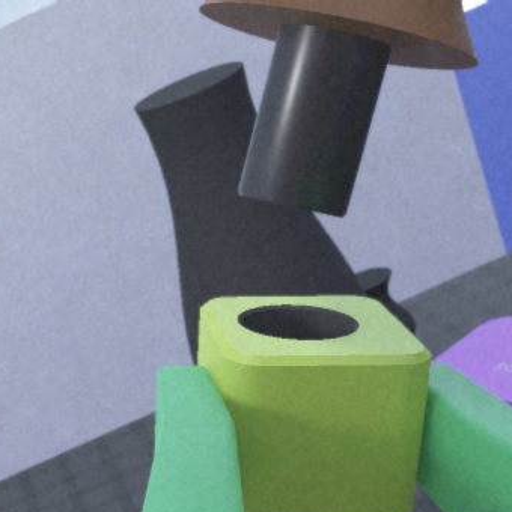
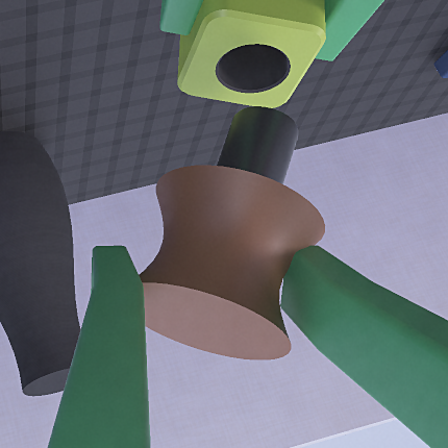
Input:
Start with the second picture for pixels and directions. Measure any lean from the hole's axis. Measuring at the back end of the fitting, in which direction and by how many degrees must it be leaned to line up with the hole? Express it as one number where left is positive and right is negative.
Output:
-15°

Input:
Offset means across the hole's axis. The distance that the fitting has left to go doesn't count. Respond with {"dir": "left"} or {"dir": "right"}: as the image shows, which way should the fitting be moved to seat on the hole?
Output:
{"dir": "left"}

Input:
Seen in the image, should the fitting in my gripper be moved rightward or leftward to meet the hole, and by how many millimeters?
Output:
Leftward, 3.0 mm

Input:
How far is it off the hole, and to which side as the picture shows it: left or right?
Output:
3.0 mm to the right

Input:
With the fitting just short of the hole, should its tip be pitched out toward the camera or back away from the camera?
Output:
Back away from the camera

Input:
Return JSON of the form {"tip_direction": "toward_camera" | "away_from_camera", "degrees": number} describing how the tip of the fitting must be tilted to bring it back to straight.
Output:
{"tip_direction": "away_from_camera", "degrees": 4}

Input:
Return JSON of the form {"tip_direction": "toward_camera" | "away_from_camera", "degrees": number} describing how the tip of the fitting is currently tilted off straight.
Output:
{"tip_direction": "toward_camera", "degrees": 4}

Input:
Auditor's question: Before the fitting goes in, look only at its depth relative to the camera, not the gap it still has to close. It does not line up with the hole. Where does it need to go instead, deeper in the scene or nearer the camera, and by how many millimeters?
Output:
Deeper in the scene, 0.7 mm
